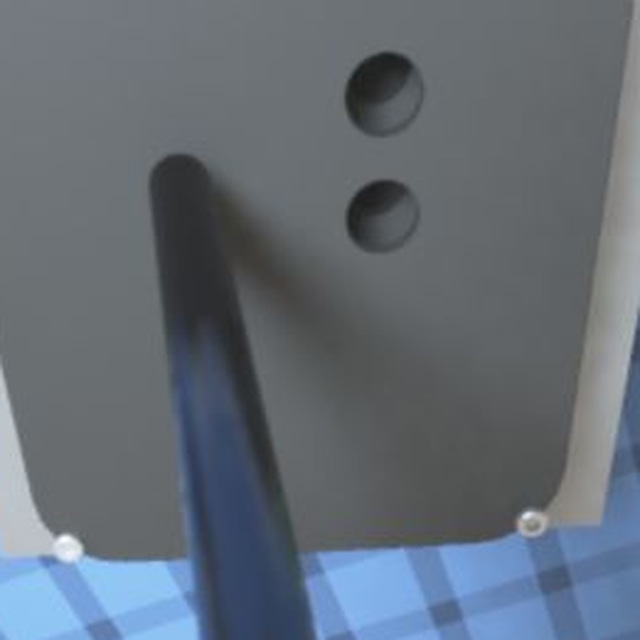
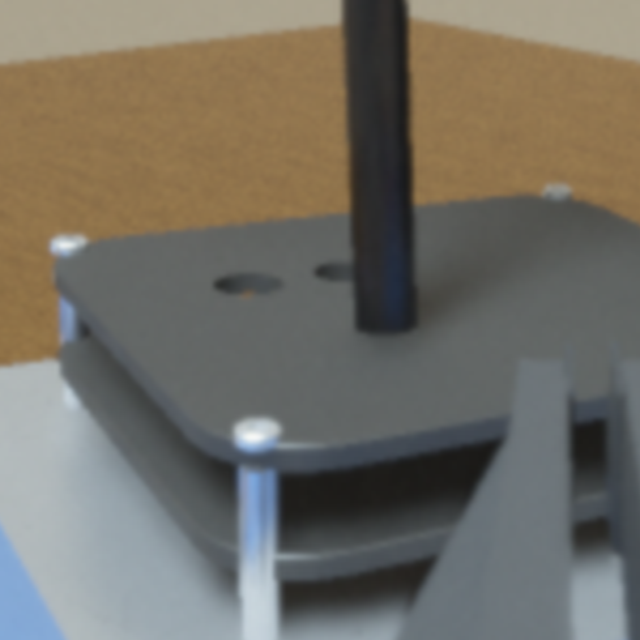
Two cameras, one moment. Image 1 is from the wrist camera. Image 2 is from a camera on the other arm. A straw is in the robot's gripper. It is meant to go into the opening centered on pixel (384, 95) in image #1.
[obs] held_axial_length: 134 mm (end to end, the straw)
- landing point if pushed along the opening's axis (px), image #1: [180, 183]

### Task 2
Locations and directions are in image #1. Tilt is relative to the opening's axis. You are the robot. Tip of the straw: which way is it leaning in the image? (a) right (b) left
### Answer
b

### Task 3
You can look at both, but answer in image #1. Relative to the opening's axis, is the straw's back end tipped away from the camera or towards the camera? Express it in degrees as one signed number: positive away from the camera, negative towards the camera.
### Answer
0
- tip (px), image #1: [180, 186]
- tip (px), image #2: [386, 326]
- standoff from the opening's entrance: 1 mm
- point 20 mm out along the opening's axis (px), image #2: [246, 171]
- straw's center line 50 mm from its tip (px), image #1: [203, 324]

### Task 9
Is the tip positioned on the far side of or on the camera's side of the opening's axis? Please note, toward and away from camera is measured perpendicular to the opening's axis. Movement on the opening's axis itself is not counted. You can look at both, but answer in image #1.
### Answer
far side

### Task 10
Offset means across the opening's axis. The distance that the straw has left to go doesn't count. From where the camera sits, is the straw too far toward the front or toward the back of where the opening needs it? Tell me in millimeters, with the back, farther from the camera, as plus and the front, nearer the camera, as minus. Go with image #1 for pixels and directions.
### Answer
+10 mm
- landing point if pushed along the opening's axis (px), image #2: [386, 335]
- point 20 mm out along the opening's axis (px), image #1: [397, 138]
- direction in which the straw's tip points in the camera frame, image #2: [0.01, 0.97, 0.26]
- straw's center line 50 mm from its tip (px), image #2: [374, 6]
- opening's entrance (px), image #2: [248, 284]

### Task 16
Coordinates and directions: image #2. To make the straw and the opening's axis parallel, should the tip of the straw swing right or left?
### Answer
left
